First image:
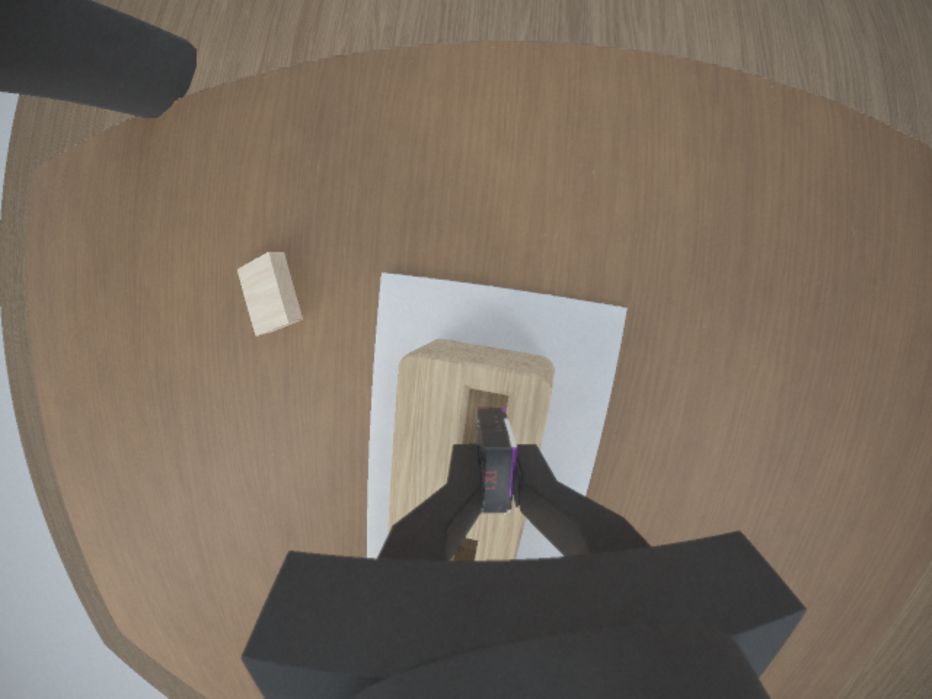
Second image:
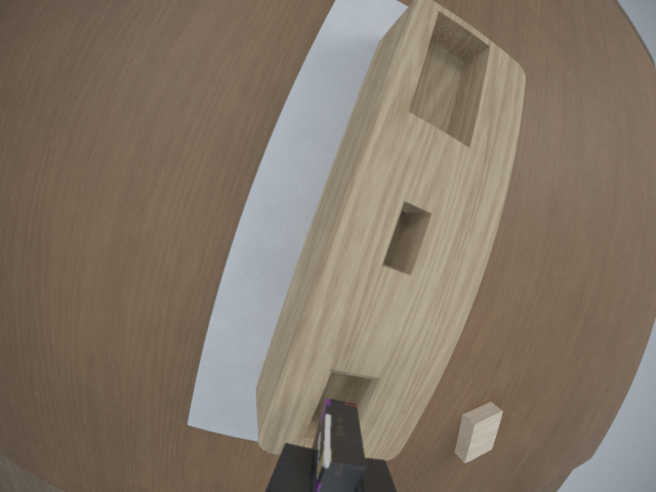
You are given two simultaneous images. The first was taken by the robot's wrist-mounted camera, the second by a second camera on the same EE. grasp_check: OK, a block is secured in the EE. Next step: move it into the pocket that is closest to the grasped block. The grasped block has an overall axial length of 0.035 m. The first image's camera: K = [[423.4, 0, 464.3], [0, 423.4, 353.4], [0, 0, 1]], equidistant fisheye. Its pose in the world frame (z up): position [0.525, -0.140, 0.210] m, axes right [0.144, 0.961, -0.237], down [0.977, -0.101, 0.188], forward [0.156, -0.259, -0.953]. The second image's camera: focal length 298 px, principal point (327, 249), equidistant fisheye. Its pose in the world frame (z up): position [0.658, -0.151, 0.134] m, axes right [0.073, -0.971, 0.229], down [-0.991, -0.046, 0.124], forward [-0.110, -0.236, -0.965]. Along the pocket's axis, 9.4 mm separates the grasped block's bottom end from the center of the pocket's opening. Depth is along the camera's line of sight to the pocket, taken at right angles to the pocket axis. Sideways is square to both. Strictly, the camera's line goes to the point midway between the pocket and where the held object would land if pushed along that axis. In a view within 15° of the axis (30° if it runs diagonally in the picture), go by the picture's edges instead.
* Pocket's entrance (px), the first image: (483, 429)
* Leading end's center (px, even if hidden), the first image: (489, 436)
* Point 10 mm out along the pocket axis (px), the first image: (478, 438)
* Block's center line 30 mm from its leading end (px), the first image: (497, 475)
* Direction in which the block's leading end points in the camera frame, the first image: [-0.03, -0.26, 0.96]
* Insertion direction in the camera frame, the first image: [0.24, -0.19, 0.95]
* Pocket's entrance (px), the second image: (338, 413)
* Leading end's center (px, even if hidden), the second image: (332, 429)
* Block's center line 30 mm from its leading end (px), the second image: (331, 487)
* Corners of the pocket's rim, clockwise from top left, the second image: (332, 374), (373, 381), (342, 444), (304, 440)
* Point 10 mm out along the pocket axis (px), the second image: (345, 429)
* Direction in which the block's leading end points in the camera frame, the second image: [0.02, 0.00, 1.00]
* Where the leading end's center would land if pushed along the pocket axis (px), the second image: (326, 414)
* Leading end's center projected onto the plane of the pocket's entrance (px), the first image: (493, 428)
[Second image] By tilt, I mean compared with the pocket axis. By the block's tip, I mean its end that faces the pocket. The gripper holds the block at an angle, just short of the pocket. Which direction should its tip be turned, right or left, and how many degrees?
Left, 11 degrees
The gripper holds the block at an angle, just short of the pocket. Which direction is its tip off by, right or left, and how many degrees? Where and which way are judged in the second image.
Right, 11 degrees
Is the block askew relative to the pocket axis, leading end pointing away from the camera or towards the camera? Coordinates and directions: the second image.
Away
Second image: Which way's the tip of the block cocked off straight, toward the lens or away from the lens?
Away
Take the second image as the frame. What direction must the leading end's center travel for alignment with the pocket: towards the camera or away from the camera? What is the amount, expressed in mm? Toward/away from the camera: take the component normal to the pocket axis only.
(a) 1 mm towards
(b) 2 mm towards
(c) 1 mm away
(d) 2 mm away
d
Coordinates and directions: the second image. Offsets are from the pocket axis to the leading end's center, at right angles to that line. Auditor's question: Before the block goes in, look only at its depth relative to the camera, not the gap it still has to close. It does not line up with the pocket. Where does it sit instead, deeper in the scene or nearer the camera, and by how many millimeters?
Nearer the camera, 2 mm
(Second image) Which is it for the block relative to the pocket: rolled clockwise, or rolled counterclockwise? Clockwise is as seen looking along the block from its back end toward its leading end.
Counterclockwise
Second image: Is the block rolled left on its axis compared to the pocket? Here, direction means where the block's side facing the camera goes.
Yes
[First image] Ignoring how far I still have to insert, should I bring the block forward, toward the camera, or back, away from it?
I should bring it back.
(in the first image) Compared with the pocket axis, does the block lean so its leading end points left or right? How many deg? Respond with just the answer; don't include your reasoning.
Left, 16°
